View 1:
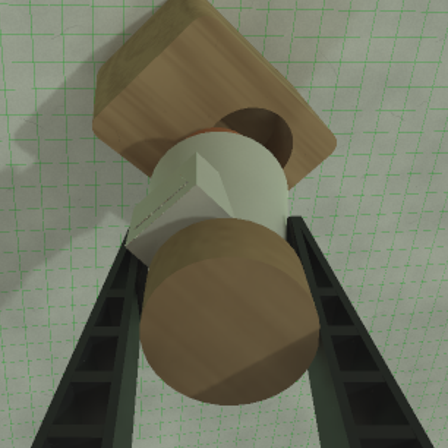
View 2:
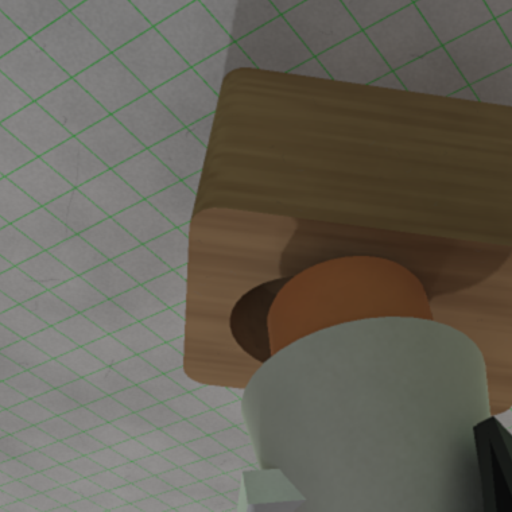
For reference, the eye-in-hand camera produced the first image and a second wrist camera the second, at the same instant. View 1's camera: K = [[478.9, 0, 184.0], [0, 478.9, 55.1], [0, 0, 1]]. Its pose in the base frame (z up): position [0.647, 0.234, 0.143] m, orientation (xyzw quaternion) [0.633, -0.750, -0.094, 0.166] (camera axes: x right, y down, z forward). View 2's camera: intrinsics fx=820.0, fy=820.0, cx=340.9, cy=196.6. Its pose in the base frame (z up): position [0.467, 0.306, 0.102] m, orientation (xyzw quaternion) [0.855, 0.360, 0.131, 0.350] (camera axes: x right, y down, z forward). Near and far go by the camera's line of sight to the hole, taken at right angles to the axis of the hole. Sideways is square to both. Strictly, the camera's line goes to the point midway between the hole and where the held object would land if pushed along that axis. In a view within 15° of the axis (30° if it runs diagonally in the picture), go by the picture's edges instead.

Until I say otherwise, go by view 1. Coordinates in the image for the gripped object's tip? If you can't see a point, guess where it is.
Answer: (215, 166)
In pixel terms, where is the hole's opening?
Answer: (248, 149)
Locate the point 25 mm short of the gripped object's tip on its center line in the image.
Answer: (219, 207)
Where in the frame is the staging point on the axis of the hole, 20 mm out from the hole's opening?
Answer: (265, 183)
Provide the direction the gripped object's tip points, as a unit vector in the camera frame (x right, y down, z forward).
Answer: [0.03, -0.25, 0.97]
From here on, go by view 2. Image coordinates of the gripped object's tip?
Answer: (346, 307)
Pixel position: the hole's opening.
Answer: (310, 328)
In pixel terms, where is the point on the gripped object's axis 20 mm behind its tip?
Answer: (366, 400)
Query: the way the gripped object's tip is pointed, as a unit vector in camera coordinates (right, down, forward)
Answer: [-0.16, -0.68, 0.71]
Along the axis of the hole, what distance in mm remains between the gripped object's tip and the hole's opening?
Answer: 2.8 mm
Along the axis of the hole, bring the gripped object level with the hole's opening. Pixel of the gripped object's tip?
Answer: (346, 295)
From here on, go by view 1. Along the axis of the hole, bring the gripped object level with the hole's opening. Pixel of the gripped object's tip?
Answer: (214, 161)
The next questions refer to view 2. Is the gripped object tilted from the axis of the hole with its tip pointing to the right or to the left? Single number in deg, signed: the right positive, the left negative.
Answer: -11.0
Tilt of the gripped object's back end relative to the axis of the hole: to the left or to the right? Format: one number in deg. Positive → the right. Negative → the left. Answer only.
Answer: 11.0
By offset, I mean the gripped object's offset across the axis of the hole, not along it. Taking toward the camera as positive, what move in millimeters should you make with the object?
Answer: -10.7 mm
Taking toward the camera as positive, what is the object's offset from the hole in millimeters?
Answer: 10.7 mm
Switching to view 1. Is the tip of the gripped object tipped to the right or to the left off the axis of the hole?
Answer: right
